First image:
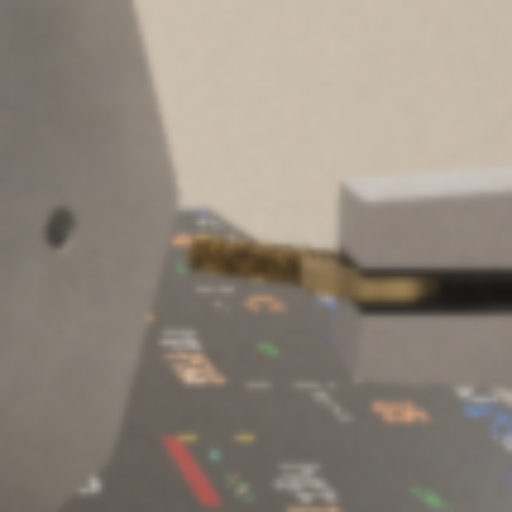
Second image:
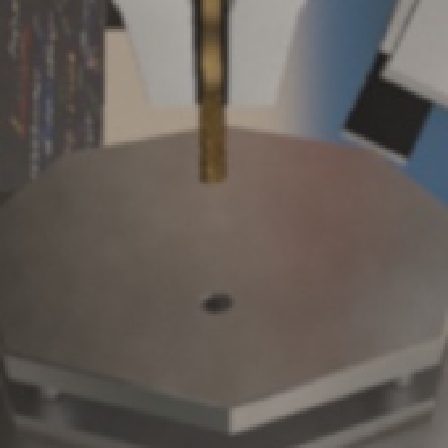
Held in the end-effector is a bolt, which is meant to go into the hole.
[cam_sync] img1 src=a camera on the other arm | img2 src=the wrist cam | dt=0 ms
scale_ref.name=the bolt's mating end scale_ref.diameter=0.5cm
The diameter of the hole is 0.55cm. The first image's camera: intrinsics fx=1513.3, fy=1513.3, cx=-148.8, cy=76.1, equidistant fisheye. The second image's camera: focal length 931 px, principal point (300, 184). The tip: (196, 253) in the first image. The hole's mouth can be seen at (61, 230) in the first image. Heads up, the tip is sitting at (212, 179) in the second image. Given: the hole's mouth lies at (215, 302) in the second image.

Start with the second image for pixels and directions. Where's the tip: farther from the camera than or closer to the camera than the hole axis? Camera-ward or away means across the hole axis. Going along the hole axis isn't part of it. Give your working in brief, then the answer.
The second image: tip at (212, 179), hole at (215, 302)
The first image: tip at (196, 253), hole at (61, 230)
Let g be the gap along the axis, d the offset away from the second image's camera, and s the offset to the right in the second image
s ≈ -0.1 mm
In the second image it looks 21.8 mm out along the axis: 0.81 g + 0.58 d = 21.8
In the first image it looks 17.5 mm out along the axis: 0.77 g - 0.62 d - 0.12 s = 17.5
Solving: g = 24.9 mm, d = 2.8 mm
Final answer: Farther
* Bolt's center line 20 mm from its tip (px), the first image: (333, 270)
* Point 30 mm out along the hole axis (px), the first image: (242, 253)
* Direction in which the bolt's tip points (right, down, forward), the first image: [-0.67, -0.03, 0.74]
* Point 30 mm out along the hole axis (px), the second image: (213, 160)
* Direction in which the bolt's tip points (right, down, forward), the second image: [-0.03, 0.88, 0.48]
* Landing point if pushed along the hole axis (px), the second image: (214, 294)
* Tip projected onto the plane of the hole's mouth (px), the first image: (47, 233)
